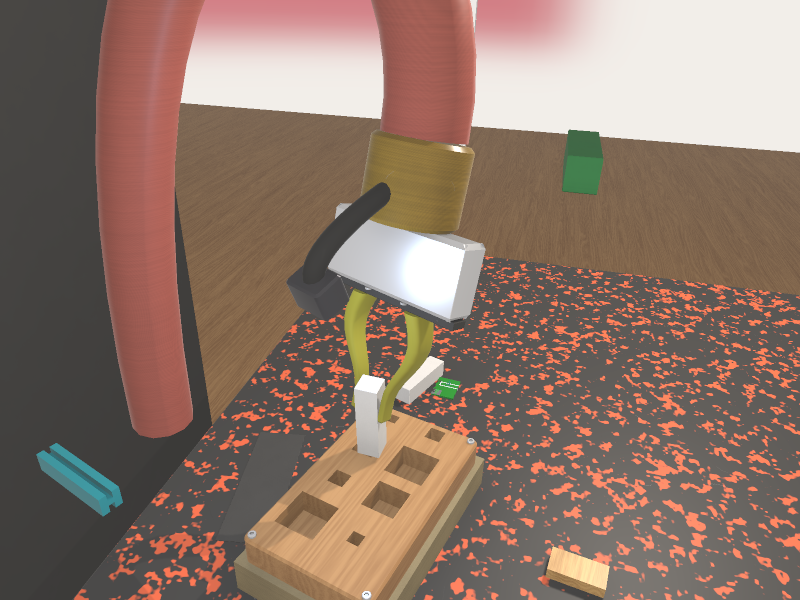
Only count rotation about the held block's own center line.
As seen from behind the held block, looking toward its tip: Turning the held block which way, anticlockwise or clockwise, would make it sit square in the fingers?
clockwise
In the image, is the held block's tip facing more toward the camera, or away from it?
away
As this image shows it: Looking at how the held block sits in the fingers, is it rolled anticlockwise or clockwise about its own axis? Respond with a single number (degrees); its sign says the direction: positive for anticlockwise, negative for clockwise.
+23
